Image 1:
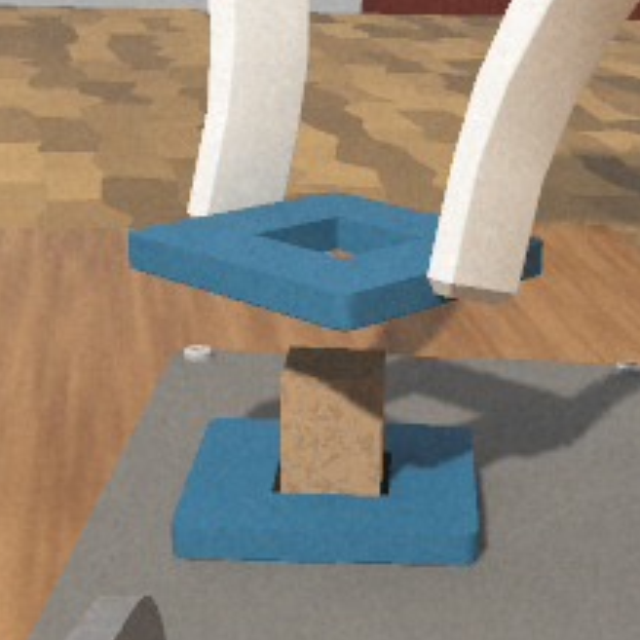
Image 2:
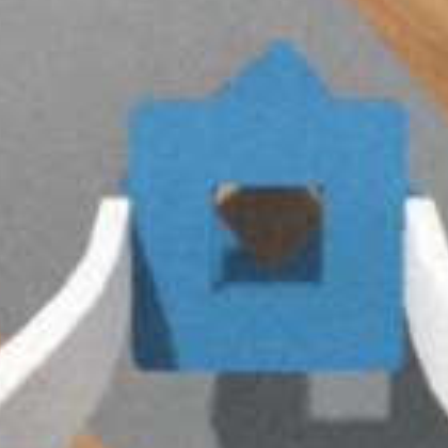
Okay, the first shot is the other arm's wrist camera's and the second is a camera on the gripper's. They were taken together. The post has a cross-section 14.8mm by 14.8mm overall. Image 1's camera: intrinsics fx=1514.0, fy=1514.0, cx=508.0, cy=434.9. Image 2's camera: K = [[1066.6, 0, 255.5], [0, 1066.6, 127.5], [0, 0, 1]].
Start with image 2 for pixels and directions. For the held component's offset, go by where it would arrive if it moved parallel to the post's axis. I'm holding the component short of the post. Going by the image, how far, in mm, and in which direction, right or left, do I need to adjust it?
1.0 mm, right

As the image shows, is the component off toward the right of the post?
No

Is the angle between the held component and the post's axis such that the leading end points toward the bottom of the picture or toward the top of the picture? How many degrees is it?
0°

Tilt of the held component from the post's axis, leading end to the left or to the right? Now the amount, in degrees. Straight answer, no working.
0°

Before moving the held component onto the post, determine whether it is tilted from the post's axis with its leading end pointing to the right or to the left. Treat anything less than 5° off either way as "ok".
ok
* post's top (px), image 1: (335, 363)
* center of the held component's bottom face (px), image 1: (339, 270)
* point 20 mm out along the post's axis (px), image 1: (336, 232)
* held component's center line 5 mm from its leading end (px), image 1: (339, 236)
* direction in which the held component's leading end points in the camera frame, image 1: [-0.05, 0.93, 0.36]
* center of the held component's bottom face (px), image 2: (267, 231)
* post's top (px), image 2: (272, 215)
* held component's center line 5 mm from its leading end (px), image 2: (267, 239)
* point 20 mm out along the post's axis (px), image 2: (274, 242)
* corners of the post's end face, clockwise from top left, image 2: (213, 210), (277, 157), (331, 219), (267, 272)
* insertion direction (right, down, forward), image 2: [0.00, -0.14, 0.99]
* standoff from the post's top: 14.6 mm
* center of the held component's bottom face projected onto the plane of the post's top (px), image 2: (266, 212)
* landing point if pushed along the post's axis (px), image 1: (337, 365)
